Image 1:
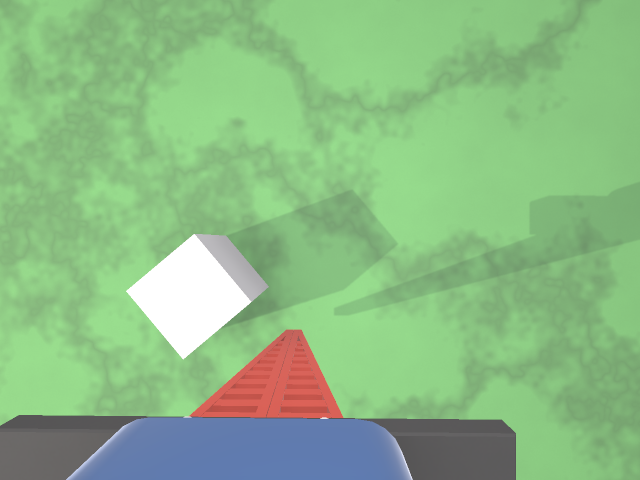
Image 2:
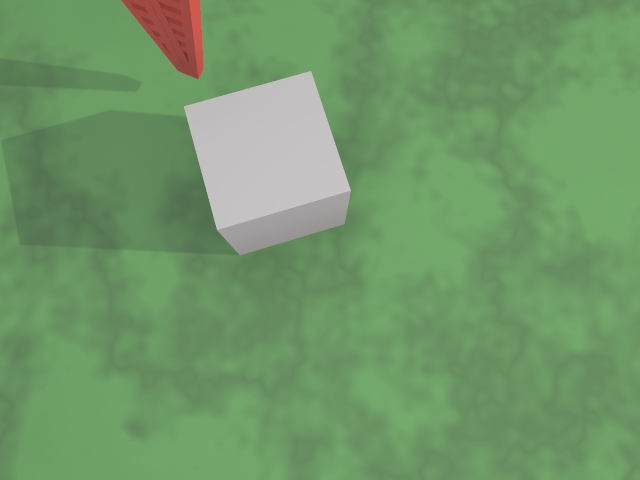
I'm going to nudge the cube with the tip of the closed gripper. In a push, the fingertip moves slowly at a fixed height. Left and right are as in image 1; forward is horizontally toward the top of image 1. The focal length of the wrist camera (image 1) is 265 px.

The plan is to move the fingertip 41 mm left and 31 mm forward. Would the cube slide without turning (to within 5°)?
No
